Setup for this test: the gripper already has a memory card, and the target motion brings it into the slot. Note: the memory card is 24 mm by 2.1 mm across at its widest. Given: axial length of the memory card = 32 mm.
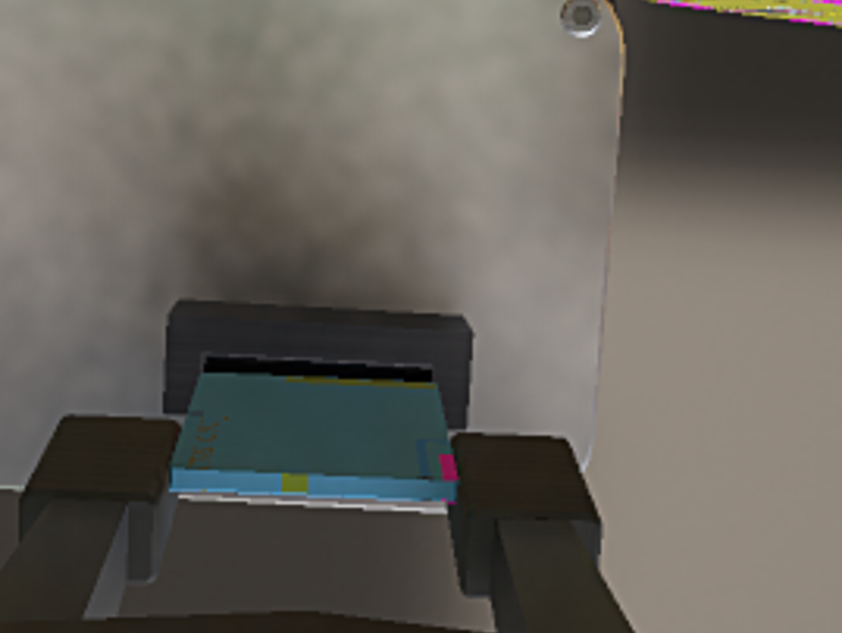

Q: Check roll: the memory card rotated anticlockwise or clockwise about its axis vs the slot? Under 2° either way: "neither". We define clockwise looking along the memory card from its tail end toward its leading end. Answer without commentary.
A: neither

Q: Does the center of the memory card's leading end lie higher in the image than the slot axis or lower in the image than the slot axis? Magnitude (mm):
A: 0.0 mm

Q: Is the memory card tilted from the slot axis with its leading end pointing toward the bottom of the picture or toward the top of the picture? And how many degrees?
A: up, 5°

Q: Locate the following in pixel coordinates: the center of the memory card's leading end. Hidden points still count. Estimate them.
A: (318, 387)

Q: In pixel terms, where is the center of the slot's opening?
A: (318, 373)

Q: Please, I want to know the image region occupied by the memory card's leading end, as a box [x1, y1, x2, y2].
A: [200, 371, 436, 402]

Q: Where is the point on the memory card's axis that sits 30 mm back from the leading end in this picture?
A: (314, 477)

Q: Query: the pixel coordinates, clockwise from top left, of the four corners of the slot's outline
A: (204, 355), (432, 368), (431, 390), (203, 378)

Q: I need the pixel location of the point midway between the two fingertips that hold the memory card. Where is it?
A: (314, 464)

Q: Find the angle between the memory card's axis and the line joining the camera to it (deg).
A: 15°

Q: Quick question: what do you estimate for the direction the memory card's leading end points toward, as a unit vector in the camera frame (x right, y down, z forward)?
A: [-0.02, -0.21, 0.98]

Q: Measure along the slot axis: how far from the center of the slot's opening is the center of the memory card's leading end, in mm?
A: Unclear from nearly end-on: about 4 to 23 mm. A side view would help.

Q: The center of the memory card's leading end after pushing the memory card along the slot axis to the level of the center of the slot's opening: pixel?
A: (319, 373)

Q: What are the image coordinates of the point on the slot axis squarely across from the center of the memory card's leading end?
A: (317, 386)

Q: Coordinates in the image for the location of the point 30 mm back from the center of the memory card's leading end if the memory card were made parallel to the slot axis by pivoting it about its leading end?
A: (316, 448)
